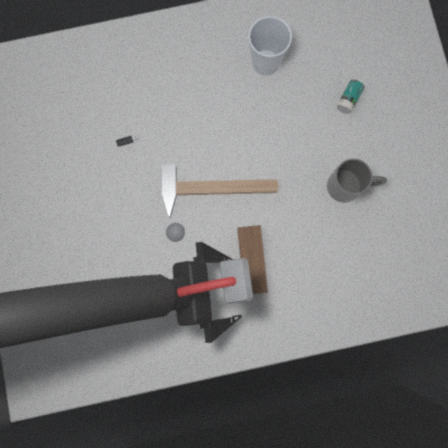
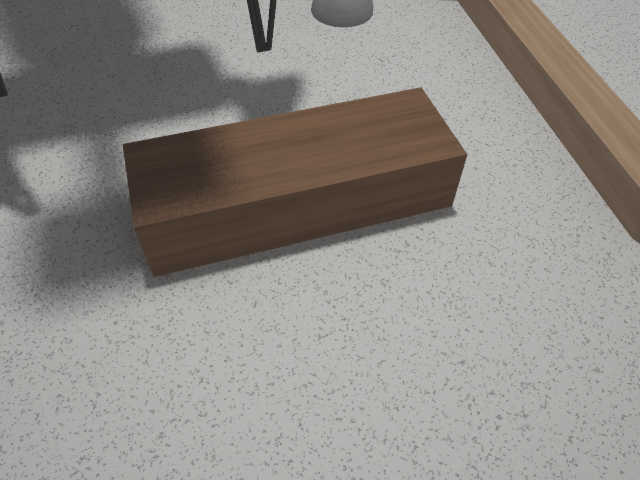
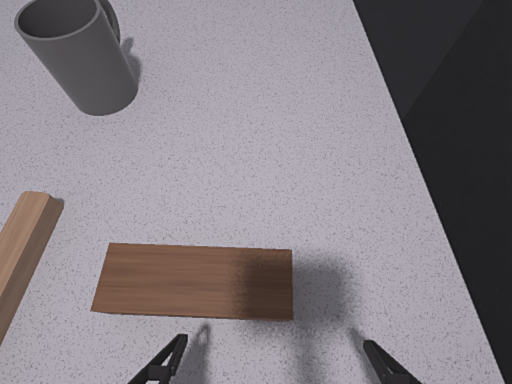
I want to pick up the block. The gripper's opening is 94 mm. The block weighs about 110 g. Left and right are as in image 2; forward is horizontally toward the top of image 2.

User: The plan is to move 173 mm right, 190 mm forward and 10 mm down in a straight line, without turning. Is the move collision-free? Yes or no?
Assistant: Yes
